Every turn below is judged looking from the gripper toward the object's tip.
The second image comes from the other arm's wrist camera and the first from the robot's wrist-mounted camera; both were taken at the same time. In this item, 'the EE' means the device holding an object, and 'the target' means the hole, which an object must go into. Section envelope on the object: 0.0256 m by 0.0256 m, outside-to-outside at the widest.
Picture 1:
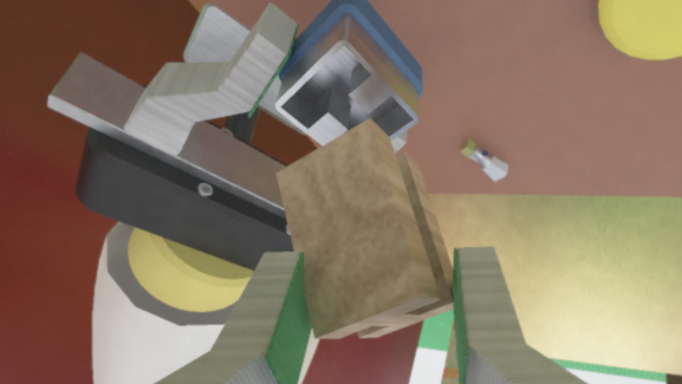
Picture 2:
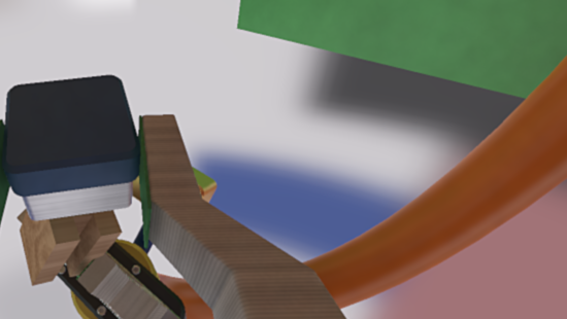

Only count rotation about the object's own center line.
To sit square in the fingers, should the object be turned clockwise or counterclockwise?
clockwise

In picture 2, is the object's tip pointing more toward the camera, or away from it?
toward
